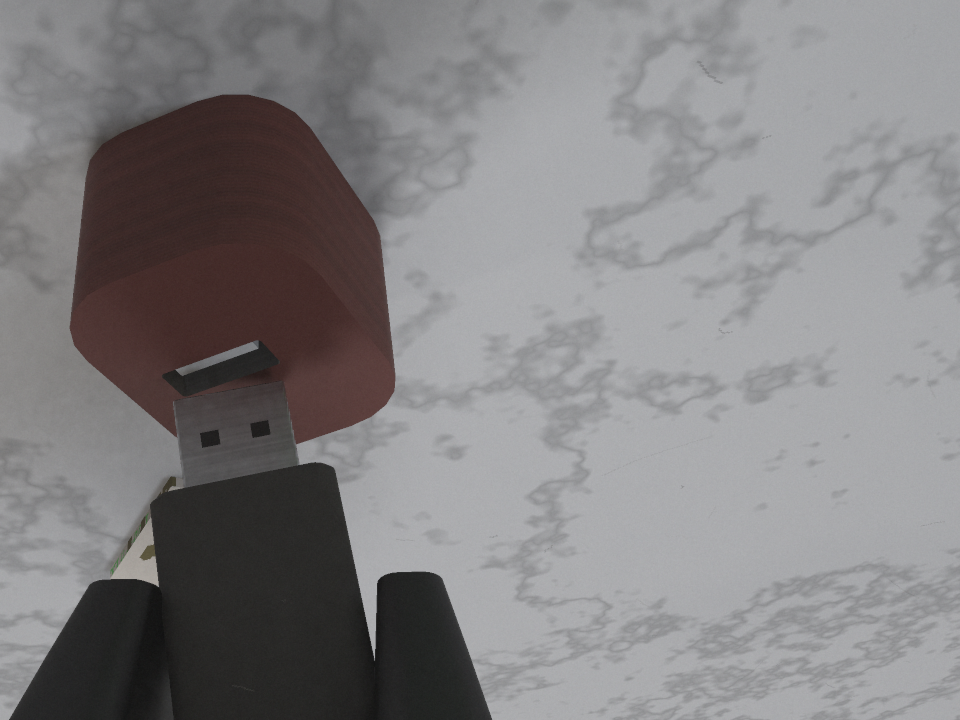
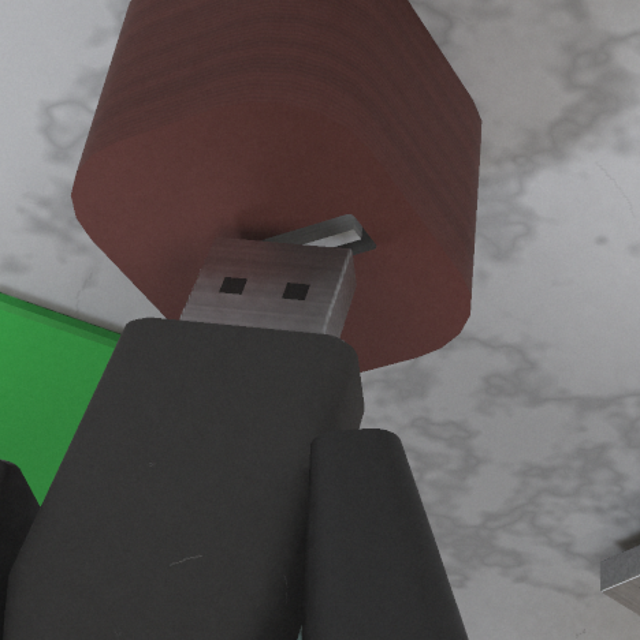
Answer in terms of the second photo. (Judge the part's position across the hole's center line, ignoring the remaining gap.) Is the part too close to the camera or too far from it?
Too close
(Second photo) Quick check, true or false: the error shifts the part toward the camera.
True
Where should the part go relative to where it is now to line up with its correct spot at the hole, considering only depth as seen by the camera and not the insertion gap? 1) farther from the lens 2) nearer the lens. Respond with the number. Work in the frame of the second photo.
1
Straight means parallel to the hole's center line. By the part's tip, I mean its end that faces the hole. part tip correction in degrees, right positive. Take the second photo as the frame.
-7.9
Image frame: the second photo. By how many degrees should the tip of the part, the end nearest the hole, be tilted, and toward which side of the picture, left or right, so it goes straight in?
7.9° to the left
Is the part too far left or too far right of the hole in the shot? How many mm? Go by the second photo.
Left, 1 mm
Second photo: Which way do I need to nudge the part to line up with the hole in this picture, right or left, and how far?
Right, 1 mm
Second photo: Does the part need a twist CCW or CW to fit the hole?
It needs a 22.7° twist CCW.
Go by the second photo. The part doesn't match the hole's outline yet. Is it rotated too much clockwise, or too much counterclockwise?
It's rotated too much clockwise.
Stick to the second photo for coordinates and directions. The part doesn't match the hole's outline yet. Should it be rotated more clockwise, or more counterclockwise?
It should be rotated more counterclockwise.
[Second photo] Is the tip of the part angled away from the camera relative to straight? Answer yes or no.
yes
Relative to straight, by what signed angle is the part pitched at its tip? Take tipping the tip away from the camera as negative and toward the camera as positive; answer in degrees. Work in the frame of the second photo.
-3.3°
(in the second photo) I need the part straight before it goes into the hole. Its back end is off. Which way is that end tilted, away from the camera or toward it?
Toward the camera.
